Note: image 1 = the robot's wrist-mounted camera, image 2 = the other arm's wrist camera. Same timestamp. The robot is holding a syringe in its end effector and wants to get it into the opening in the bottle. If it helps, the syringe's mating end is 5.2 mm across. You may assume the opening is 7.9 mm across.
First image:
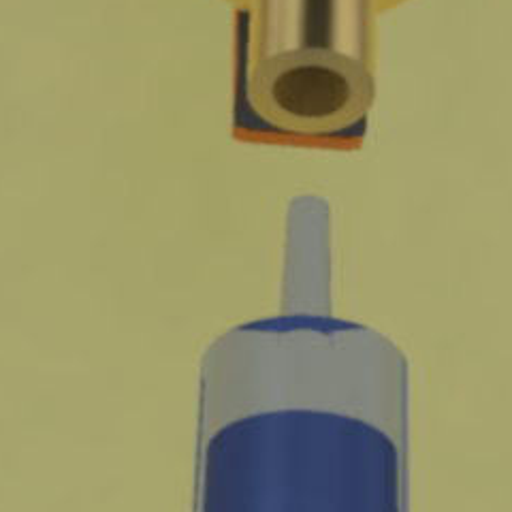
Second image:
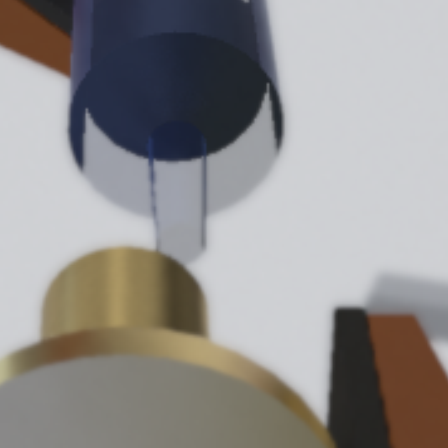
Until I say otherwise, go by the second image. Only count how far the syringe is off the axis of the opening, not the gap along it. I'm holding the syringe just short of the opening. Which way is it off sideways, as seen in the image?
Right.

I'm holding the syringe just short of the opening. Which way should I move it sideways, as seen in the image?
Left.

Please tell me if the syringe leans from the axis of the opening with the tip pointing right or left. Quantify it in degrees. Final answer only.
0.0 deg

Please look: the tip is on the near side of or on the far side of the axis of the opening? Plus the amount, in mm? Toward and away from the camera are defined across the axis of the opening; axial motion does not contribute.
0.6 mm to the far side
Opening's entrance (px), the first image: [311, 91]
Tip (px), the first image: [308, 207]
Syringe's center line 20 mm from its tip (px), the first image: [303, 380]
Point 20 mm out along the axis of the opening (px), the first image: [306, 257]
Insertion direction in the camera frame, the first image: [0.04, -0.88, 0.47]
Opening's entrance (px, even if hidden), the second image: [124, 316]
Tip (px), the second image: [181, 244]
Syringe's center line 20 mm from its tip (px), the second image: [175, 123]
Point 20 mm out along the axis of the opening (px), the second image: [124, 181]
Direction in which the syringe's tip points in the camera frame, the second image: [0.00, 0.48, -0.88]
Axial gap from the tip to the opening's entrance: 10.8 mm
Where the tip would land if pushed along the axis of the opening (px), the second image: [184, 321]
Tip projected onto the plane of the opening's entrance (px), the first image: [310, 121]
